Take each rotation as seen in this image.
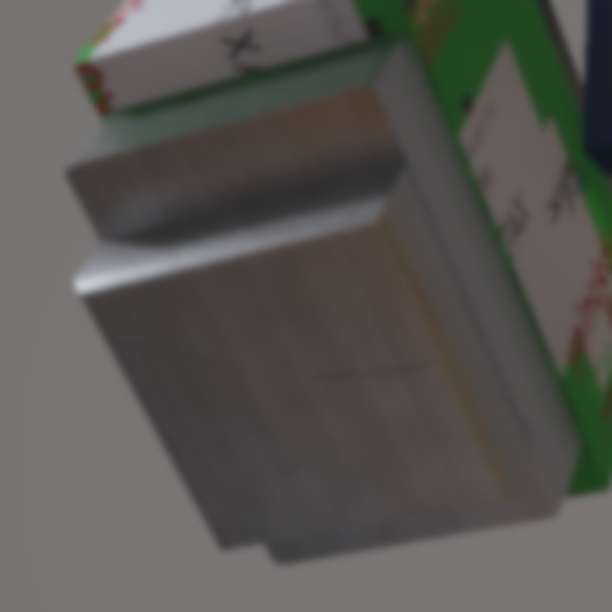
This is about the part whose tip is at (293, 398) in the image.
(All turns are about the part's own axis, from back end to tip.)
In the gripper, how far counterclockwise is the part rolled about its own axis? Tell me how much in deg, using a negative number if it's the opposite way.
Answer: +15

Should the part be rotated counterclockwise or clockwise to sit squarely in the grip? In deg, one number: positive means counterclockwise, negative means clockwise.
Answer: -15
